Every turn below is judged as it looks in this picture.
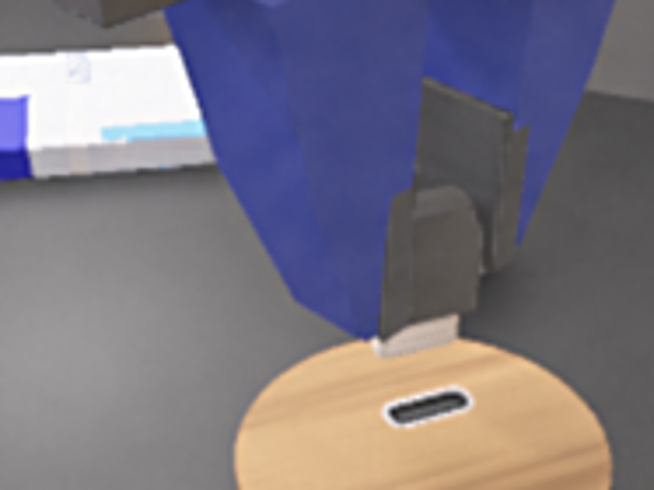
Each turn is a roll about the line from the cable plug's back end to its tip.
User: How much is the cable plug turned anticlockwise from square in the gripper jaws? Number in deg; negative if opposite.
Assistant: -23
